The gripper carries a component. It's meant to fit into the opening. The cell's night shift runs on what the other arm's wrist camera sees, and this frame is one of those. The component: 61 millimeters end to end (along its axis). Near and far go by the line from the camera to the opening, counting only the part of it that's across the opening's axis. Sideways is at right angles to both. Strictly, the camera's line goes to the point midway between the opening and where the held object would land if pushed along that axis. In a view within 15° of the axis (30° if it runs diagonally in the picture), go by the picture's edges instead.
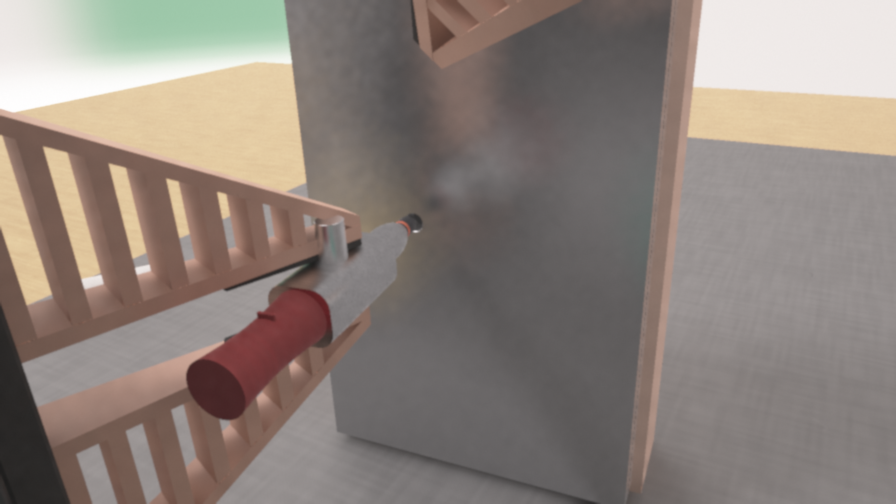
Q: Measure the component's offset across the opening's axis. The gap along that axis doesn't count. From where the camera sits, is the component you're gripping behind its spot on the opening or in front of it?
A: In front
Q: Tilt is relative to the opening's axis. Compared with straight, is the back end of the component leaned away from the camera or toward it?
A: Toward the camera
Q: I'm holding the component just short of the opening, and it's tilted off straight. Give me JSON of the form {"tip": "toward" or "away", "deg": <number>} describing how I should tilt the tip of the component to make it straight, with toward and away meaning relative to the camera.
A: {"tip": "toward", "deg": 1.7}
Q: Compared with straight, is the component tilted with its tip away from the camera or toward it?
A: It's tilted with its tip away from the camera.
